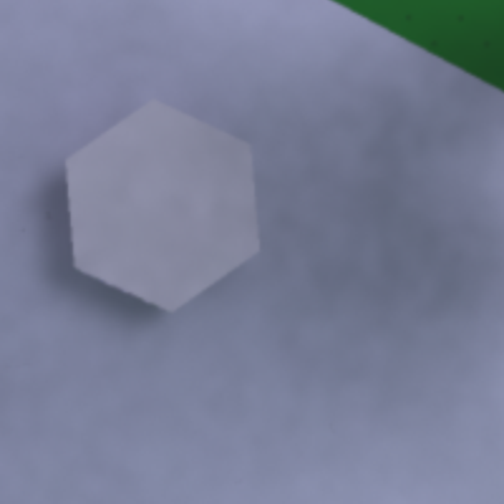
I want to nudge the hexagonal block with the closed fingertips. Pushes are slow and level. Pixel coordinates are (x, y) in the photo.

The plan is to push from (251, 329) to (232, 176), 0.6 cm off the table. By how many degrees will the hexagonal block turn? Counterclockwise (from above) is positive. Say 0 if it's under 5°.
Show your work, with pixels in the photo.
In the photo, it goes mostly up.
The center of mass is at (161, 208).
The push's line passes right of the center of mass.
Pushing up, right of the center of mass, turns it counterclockwise.
Answer: 39
